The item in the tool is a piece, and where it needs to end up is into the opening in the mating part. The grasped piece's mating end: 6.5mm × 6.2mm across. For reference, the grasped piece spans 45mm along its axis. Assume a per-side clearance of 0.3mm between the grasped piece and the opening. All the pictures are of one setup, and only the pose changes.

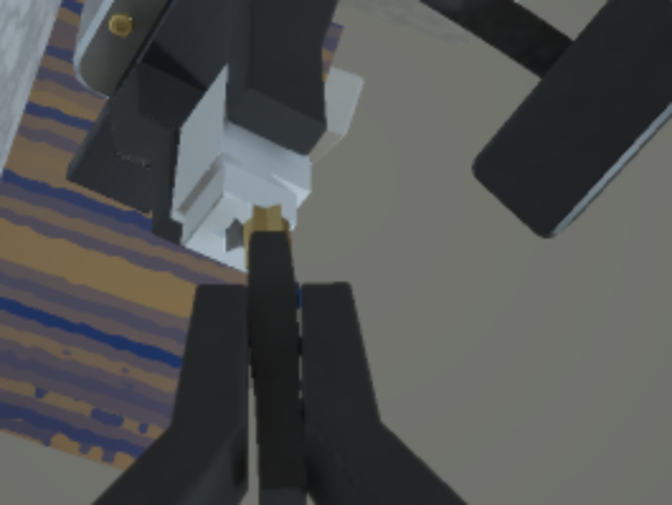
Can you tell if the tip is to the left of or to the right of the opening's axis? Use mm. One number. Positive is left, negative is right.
-3.9

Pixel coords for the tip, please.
[266, 216]

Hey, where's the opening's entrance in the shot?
[238, 236]

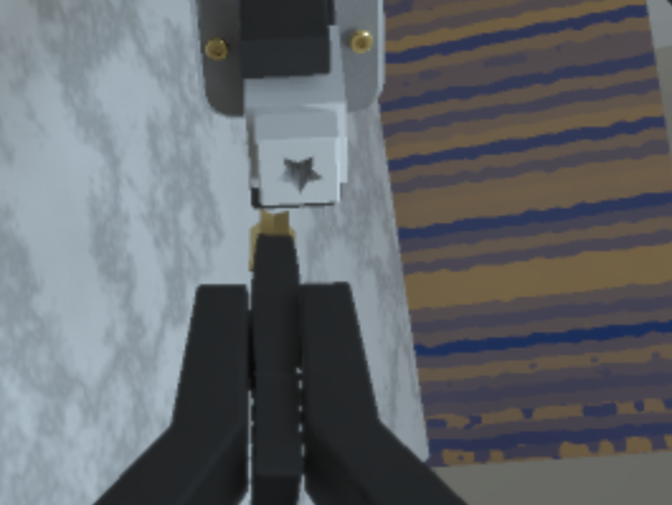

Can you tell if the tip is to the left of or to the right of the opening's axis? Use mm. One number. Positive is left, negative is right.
+3.9

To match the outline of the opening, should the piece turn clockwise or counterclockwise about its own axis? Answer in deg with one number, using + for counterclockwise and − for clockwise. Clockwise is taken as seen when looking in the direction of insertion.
+8

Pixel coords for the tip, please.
[272, 223]

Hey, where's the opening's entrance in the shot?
[298, 173]

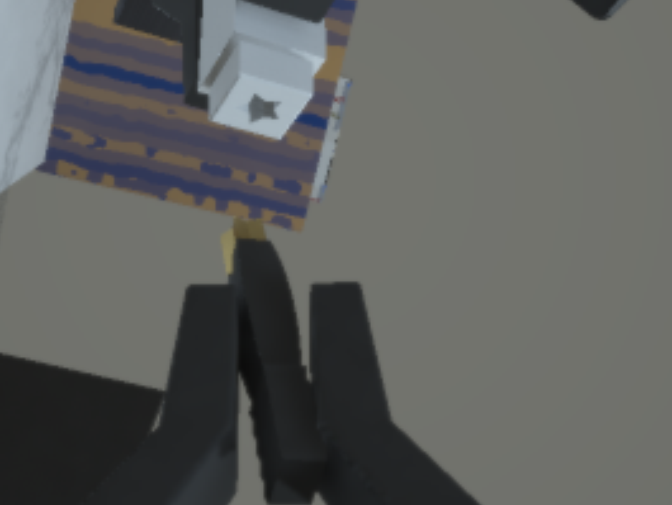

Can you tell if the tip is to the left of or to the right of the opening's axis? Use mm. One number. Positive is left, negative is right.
+2.0

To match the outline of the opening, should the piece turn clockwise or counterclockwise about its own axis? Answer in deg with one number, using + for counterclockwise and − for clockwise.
-10

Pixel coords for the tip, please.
[243, 231]

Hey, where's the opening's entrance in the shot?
[260, 109]

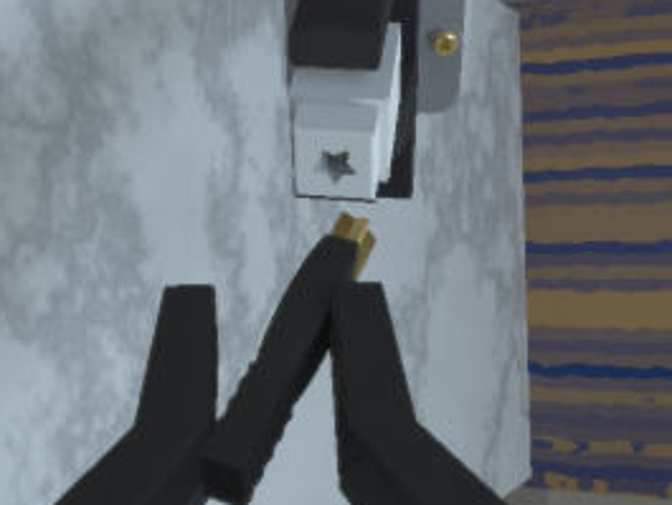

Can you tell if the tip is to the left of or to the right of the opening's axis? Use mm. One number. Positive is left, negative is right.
-4.7

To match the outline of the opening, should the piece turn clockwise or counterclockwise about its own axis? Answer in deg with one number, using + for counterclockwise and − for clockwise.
+2

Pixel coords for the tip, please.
[355, 228]

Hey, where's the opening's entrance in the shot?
[333, 166]

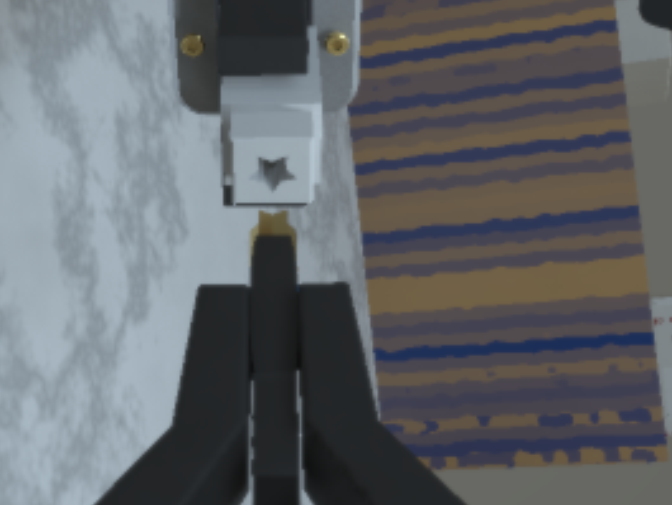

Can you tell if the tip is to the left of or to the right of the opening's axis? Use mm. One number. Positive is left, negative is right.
0.0

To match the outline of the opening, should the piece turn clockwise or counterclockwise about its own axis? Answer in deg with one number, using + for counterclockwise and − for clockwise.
0

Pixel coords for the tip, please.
[272, 223]

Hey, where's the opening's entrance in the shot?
[272, 172]

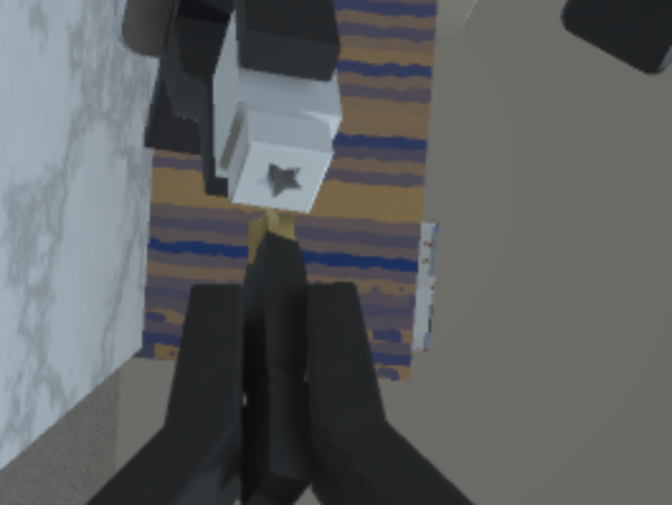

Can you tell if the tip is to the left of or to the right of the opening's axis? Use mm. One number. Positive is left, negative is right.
+1.5

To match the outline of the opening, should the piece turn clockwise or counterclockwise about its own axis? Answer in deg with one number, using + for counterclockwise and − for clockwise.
+11

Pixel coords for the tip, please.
[272, 223]

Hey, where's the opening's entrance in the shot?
[280, 180]

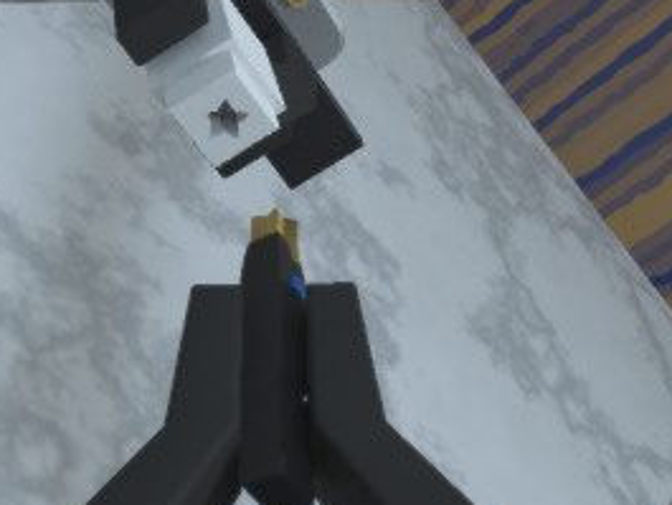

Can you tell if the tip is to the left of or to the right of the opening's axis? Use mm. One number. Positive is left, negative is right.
-2.9

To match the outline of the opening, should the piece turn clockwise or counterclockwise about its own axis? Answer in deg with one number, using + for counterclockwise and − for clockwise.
+3

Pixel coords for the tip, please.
[273, 223]

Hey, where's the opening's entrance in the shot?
[224, 121]

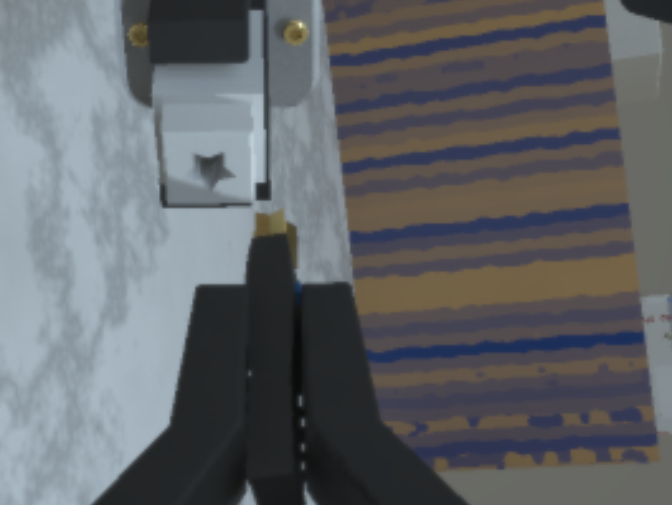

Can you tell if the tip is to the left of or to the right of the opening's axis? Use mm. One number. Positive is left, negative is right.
-8.9

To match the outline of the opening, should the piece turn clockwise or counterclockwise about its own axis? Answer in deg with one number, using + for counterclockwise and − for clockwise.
-10

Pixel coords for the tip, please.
[272, 223]

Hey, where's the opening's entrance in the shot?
[208, 170]
